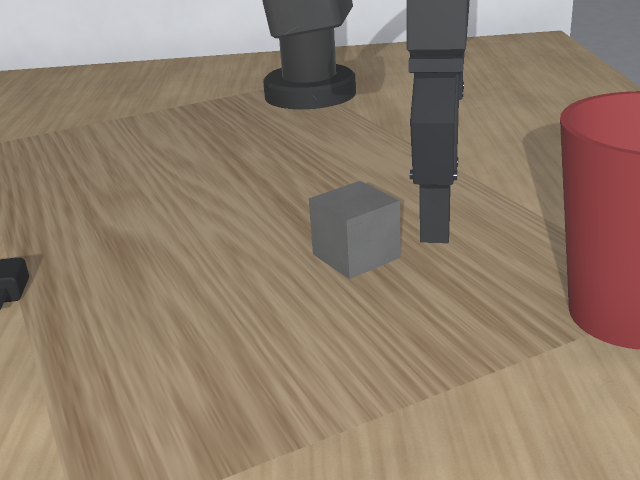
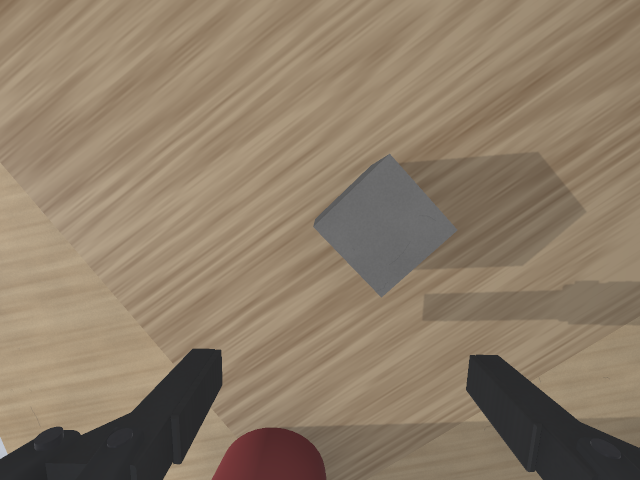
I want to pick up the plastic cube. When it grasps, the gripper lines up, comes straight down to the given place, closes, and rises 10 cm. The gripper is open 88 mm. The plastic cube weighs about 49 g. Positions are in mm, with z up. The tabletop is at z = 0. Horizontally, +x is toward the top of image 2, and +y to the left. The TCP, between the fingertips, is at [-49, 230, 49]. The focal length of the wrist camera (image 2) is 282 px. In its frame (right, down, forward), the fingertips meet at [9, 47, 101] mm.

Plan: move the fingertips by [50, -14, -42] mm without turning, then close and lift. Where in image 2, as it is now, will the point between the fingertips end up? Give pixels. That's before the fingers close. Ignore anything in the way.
[368, 221]

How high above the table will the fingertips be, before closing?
7 mm

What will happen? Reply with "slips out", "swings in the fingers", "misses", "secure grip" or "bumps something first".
secure grip

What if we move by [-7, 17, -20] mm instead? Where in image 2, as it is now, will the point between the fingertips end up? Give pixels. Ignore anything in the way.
[302, 354]

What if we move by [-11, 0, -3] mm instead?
[343, 392]

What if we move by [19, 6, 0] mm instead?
[328, 319]

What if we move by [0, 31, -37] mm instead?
[274, 323]
